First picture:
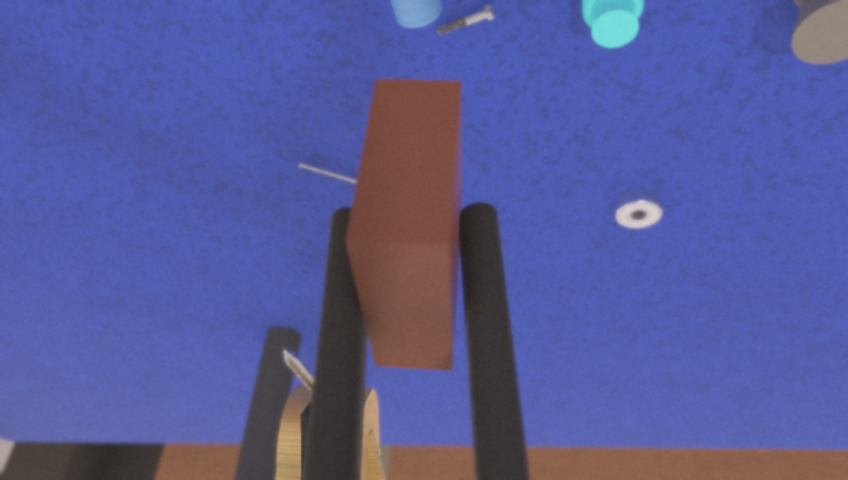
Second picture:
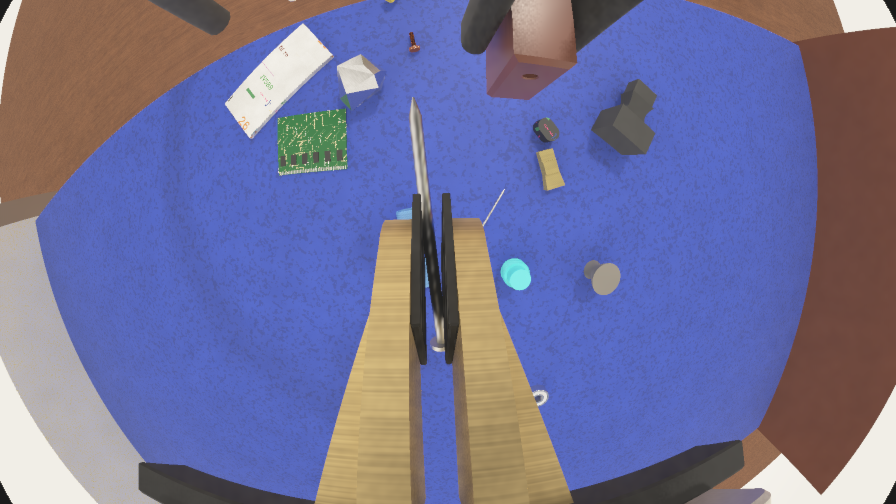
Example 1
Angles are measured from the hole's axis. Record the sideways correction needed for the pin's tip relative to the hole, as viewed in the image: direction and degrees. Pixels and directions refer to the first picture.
Right, 7°
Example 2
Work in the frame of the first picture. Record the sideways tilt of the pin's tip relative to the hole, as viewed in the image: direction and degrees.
Left, 7°
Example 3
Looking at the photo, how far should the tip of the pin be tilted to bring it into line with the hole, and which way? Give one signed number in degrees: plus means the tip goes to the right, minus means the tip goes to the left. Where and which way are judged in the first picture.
7°
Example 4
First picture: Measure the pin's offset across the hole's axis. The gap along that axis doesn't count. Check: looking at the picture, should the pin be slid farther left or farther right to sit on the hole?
Farther right
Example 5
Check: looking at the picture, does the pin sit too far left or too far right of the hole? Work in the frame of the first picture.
Too far left
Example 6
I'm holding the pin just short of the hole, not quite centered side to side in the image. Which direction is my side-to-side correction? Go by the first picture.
Rightward.
